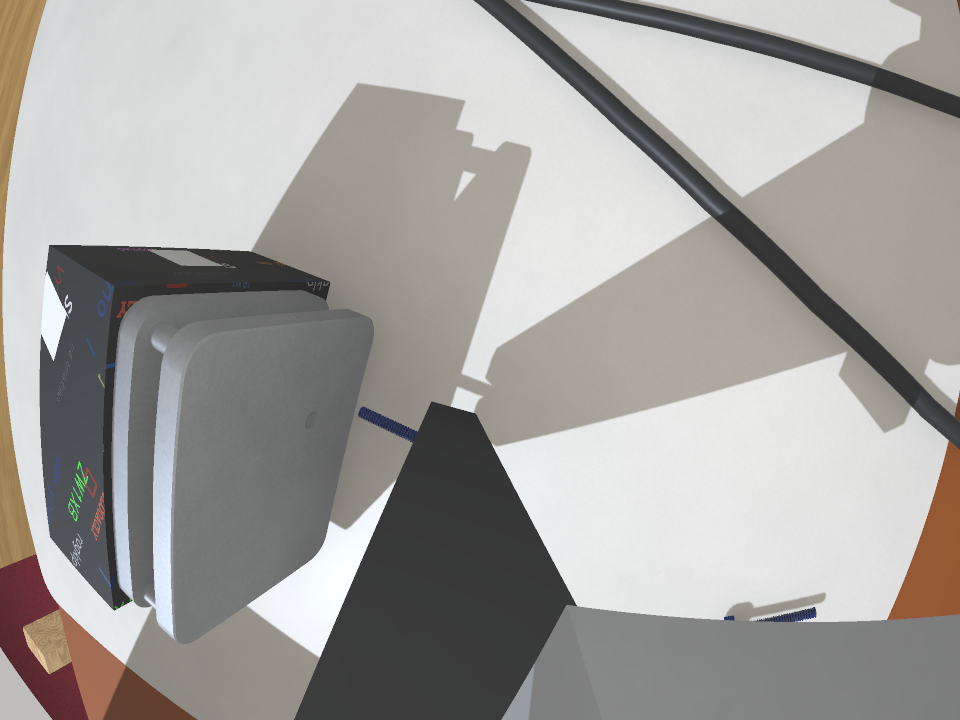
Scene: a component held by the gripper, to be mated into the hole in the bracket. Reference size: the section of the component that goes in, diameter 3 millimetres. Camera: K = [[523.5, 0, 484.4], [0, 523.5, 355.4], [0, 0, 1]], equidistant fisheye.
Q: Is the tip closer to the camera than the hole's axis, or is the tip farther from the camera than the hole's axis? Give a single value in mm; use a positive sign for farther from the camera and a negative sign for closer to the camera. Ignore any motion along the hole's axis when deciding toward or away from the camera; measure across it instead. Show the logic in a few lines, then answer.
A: Tip at [361, 411], hole at [310, 420]
Gap along the axis ≈ 6.8 mm
Pushed straight in, it lands at [338, 400]
Its miss has a component of 16.2 px farther from the camera
Scale that way ≈ 2.04 px/mm
Offset = 16.2 / 2.04 = 7.9 mm
So: +7.9
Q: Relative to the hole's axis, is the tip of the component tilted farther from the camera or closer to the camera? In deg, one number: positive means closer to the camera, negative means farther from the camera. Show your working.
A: Tip at [361, 411]
10 mm back along its center line: [396, 428]
If it were straight, that would be at [396, 428]
The difference has a component of 0.3 px closer to the camera
At about 1.57 px/mm, that's 0.3 / 1.57 = 0.2 mm
Its back end leans asin(0.2 / 10) = 1° that way, so its tip points farther from the camera
So: -1
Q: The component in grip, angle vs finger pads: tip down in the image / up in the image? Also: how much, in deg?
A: down, 1°
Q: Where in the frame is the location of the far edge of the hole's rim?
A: [315, 422]
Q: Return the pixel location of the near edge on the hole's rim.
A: [306, 418]
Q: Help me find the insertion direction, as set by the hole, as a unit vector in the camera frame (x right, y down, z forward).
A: [-0.89, -0.36, 0.27]
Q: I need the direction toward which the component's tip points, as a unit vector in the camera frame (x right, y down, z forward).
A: [-0.90, -0.34, 0.29]
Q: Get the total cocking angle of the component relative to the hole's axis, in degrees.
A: 1°
